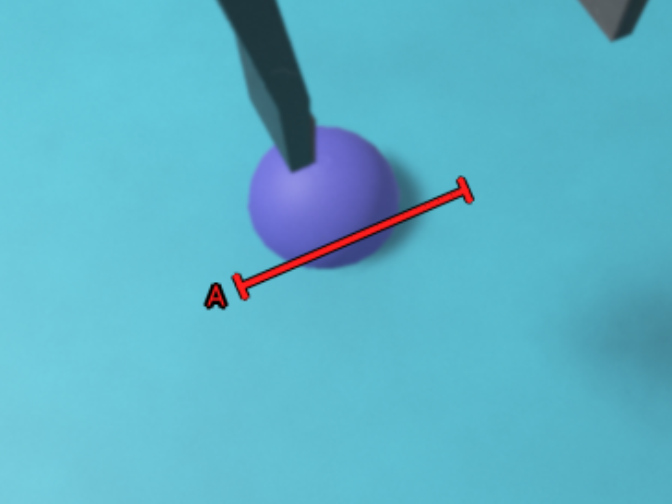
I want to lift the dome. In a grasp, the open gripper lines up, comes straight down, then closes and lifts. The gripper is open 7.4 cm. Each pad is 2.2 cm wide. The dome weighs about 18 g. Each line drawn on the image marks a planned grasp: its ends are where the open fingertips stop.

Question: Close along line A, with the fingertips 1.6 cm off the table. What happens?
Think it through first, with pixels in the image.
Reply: Open fingertips: (240, 286) and (465, 190)
Way in: clear.
The fingers overlap it by 0.4 cm from their tips.
They meet a corner or a slope.
That's too steep for friction to hold.
Answer: It slips out as the fingers close.
